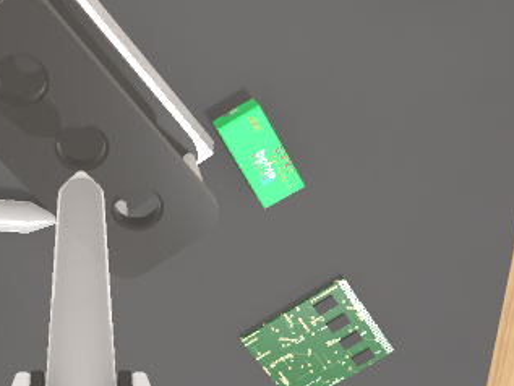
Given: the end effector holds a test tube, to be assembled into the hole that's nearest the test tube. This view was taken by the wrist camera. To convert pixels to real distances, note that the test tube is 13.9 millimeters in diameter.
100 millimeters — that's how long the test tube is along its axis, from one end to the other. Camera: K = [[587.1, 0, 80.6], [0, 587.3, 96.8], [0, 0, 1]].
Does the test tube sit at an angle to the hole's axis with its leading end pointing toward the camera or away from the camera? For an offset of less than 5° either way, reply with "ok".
ok
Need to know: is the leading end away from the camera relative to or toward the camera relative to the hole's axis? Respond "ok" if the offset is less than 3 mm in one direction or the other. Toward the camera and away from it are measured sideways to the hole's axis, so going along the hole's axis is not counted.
ok
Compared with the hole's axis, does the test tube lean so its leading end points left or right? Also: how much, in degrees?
Left, 1°
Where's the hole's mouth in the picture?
[81, 147]
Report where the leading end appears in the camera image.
[81, 175]
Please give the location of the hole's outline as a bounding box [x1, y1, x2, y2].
[57, 125, 105, 168]
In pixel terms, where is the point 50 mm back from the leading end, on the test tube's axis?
[81, 283]
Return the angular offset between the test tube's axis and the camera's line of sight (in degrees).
31°
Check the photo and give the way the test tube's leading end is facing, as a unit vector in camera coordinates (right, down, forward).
[0.00, -0.40, 0.92]
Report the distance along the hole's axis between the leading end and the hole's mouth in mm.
16 mm
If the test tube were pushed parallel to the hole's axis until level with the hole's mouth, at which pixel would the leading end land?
[81, 152]
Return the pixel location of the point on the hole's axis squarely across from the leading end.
[80, 170]
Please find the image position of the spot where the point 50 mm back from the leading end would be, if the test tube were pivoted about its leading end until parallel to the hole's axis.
[77, 279]
